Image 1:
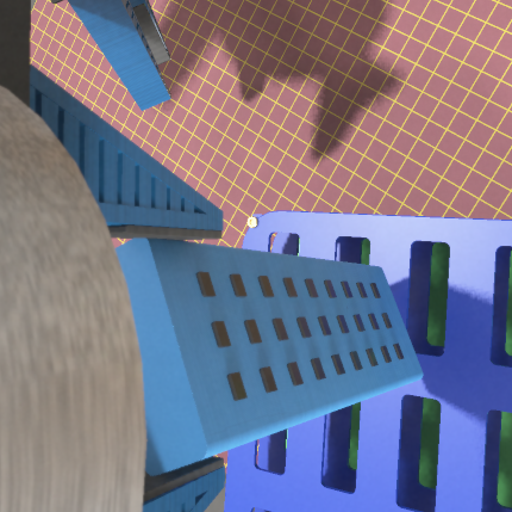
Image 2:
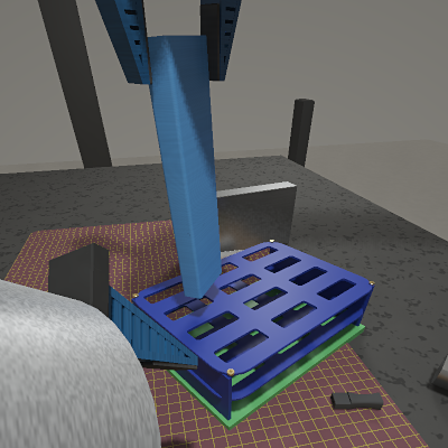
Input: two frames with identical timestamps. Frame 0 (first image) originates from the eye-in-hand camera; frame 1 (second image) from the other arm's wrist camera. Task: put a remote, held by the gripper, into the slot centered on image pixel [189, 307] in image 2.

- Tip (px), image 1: [384, 326]
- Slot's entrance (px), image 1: [427, 297]
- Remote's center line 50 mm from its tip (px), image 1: [324, 333]
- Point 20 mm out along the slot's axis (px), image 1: [409, 300]
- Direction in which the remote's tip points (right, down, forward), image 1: [0.47, 0.11, 0.88]
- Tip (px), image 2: [203, 283]
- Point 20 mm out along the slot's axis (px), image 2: [187, 284]
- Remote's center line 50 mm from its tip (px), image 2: [195, 213]
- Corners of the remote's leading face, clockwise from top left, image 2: [206, 269], [222, 271], [200, 299], [183, 295]
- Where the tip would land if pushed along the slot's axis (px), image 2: [205, 306]
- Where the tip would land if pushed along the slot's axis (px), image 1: [404, 322]

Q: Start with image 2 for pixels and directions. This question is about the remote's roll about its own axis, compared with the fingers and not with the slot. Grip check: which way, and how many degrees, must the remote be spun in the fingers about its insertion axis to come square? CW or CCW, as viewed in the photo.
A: CW 22°

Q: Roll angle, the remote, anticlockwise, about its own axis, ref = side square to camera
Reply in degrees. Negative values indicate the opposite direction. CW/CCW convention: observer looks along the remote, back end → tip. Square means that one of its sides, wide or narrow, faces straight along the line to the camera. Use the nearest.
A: -28

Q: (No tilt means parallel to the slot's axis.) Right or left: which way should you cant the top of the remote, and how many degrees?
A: Right, 3 degrees

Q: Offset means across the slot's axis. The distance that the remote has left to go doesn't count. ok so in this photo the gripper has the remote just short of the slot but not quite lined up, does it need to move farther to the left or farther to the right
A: farther to the left

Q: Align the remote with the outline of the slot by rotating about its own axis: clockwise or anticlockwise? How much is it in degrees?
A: Clockwise, 27 degrees

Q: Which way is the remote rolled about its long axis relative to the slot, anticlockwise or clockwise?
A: Anticlockwise
